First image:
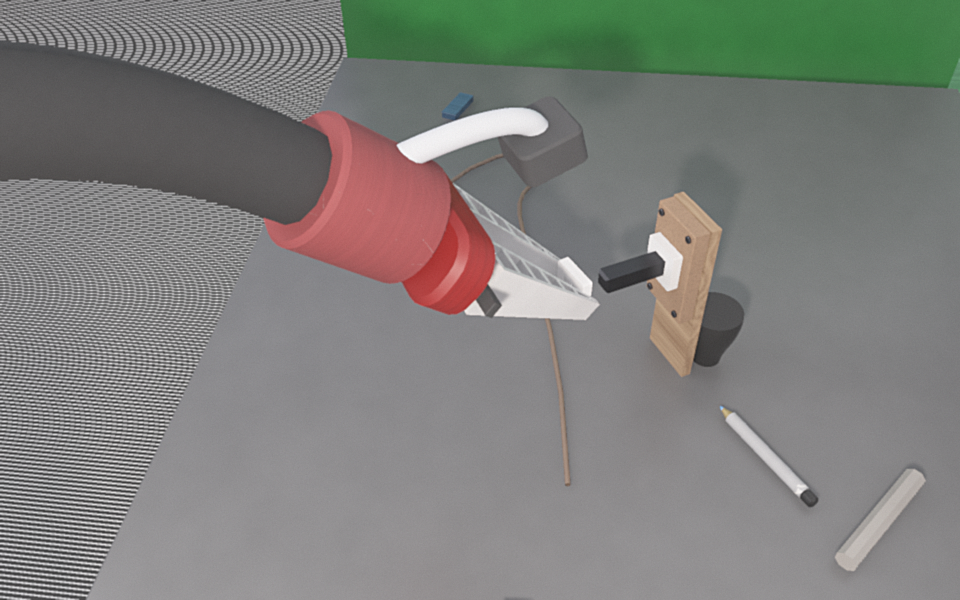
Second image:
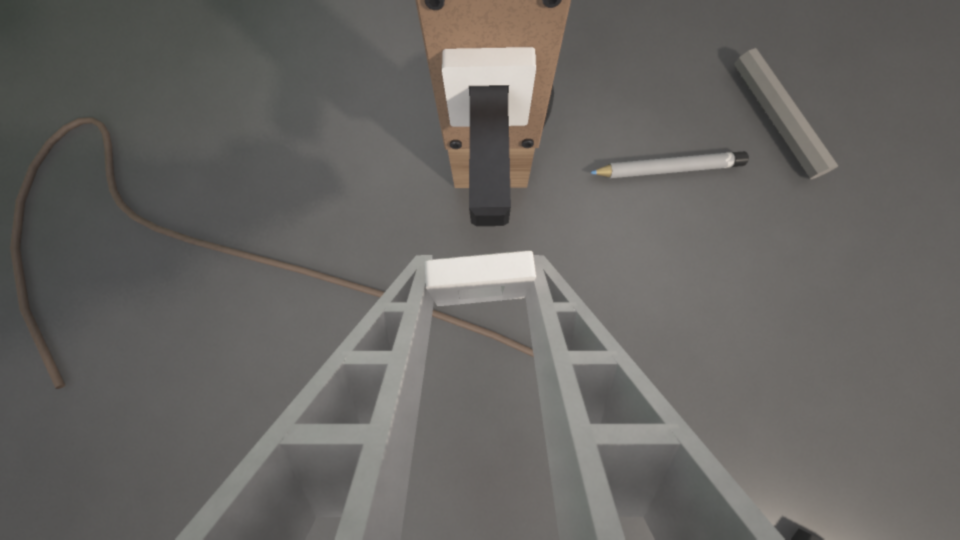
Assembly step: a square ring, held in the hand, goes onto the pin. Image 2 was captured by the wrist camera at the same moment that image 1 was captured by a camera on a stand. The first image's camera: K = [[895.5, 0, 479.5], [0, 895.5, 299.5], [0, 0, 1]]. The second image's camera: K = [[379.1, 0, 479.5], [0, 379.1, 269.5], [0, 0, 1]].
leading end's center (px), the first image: (578, 285)
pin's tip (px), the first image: (601, 281)
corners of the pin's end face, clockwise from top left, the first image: (598, 272), (605, 280), (604, 290), (597, 282)
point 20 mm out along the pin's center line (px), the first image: (574, 290)
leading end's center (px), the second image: (478, 269)
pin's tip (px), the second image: (489, 221)
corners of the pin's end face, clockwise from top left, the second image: (475, 215), (504, 215), (503, 226), (476, 226)
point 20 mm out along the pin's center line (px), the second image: (490, 283)
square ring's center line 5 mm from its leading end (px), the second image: (480, 285)
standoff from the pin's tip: 15.7 mm
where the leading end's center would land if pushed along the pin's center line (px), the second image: (478, 221)
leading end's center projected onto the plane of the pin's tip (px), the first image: (598, 278)
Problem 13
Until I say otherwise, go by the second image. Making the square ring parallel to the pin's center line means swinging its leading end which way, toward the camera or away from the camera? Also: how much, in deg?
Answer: 0°
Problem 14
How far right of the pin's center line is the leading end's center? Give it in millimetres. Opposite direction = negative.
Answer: -3.4
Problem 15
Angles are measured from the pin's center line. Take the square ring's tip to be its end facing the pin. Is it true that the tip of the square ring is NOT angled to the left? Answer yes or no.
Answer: no
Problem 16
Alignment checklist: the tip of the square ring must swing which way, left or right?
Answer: right
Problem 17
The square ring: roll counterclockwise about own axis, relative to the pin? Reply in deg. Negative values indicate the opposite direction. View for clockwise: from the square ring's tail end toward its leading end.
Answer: -1
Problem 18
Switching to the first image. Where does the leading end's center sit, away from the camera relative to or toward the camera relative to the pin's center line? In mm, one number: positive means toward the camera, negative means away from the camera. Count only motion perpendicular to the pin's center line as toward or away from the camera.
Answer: -2.3
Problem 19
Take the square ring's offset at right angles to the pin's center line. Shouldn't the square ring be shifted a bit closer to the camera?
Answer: Yes
